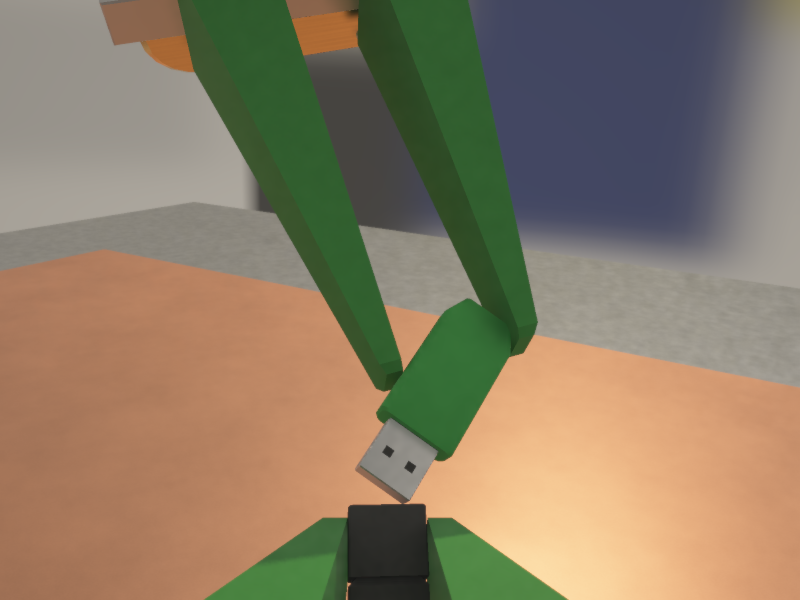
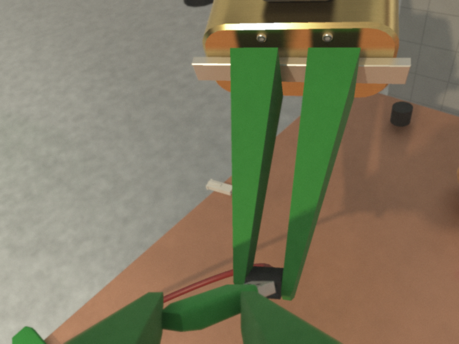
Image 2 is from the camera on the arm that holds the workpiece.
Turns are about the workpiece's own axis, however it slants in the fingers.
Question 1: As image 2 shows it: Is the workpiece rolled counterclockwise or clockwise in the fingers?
Counterclockwise
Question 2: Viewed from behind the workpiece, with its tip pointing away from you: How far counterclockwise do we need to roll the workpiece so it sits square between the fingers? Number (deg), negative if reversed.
-14.8
